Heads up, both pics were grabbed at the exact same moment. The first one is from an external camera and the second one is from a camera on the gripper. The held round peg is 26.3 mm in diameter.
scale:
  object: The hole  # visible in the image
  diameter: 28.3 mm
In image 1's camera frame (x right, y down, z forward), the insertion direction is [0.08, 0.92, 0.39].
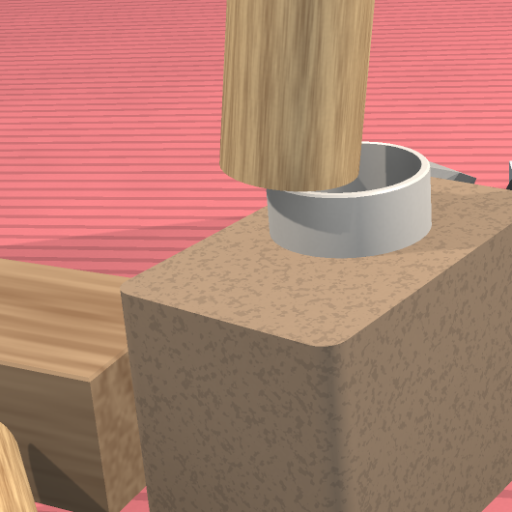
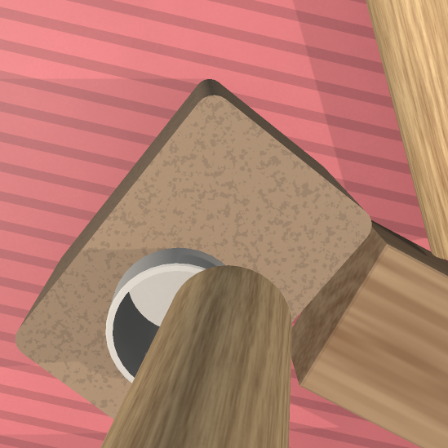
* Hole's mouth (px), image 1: (346, 166)
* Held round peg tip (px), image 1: (289, 166)
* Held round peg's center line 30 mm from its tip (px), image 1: (299, 8)
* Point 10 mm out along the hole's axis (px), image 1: (344, 116)
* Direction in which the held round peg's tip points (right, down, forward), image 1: [-0.05, 0.91, 0.40]
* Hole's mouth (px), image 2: (177, 333)
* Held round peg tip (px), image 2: (229, 325)
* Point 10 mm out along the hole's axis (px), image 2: (176, 352)
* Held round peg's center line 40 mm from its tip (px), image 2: (207, 414)
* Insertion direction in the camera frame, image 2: [0.02, -0.21, 0.98]
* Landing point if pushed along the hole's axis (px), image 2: (229, 321)
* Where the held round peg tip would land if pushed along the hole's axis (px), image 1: (289, 176)

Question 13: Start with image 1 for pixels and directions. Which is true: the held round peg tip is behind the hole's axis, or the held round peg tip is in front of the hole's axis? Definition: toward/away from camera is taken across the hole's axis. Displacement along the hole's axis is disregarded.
In front

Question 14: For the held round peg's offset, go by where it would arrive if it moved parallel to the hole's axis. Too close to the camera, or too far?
Too close.

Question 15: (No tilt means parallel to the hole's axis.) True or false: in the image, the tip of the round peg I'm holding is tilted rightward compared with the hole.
False

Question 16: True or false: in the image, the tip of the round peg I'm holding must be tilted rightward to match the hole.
True

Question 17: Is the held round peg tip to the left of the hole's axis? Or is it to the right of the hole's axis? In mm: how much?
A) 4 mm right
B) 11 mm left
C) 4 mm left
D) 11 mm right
B

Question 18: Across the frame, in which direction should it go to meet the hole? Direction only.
right

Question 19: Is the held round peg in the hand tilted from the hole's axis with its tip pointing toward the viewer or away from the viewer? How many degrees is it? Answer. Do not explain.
0 degrees

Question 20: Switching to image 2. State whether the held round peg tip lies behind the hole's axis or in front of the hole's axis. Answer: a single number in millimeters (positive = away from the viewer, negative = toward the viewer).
-2

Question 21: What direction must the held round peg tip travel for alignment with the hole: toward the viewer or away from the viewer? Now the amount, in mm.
Away, 2 mm

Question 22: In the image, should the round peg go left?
Yes
